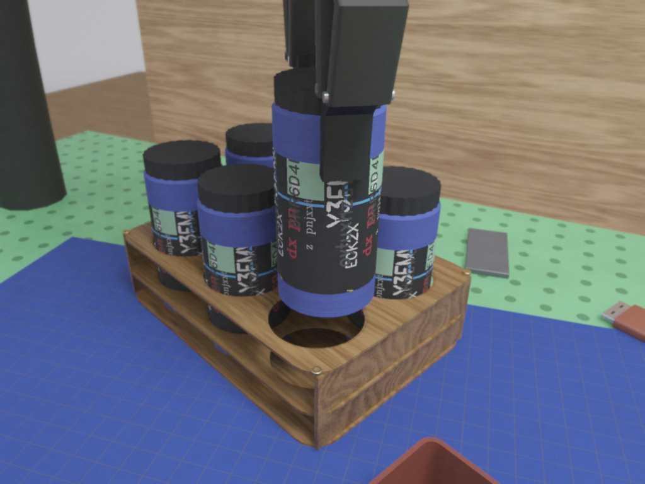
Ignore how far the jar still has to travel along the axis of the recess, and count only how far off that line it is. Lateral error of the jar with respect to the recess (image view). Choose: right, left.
Right
